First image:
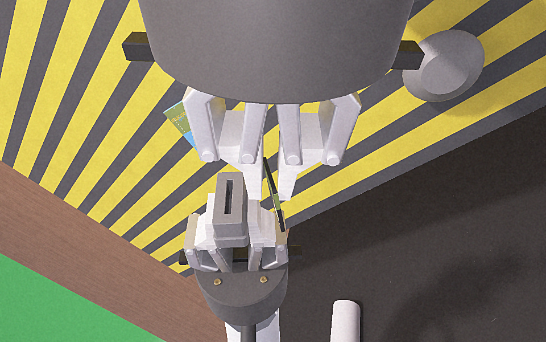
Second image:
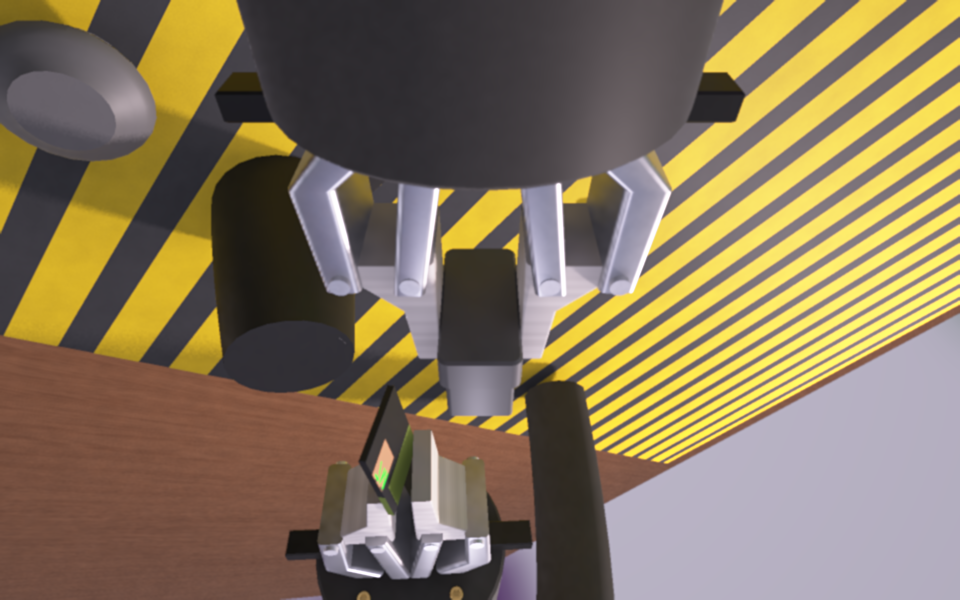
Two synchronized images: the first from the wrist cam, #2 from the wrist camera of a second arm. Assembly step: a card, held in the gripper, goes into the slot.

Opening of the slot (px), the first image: (229, 195)
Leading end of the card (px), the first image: (277, 213)
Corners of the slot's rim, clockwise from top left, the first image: (227, 179), (233, 179), (230, 213), (224, 213)
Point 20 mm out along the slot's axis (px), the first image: (224, 172)
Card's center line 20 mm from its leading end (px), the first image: (272, 190)
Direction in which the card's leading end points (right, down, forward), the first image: [0.13, 0.66, 0.74]
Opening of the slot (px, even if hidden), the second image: (480, 358)
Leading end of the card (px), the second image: (377, 421)
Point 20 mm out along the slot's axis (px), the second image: (480, 398)
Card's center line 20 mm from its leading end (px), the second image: (394, 458)
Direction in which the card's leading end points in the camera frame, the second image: [-0.12, -0.71, -0.69]
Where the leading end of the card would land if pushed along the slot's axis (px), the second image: (374, 410)
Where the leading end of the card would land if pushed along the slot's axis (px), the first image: (277, 218)
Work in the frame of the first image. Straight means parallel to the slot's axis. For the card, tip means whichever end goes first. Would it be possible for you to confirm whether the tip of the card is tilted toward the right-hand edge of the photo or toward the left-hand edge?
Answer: It is tilted toward the right-hand edge.
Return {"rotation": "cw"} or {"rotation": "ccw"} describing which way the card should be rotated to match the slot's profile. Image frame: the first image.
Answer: {"rotation": "cw"}
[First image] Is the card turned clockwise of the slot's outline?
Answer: No.
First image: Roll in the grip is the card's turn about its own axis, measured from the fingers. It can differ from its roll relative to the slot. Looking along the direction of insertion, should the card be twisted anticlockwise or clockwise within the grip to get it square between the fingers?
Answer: clockwise
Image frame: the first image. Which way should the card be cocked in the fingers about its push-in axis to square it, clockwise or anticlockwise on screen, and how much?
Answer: clockwise, 15°
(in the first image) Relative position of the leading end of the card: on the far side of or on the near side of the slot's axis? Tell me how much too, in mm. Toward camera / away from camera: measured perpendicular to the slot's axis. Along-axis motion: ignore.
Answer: 20.0 mm to the near side
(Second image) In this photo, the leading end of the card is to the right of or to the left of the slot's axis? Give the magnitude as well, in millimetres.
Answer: 30.2 mm left
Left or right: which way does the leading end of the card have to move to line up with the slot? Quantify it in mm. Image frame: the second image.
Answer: 30.2 mm right
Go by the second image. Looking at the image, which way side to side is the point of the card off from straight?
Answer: Left
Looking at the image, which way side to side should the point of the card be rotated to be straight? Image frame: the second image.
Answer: Right
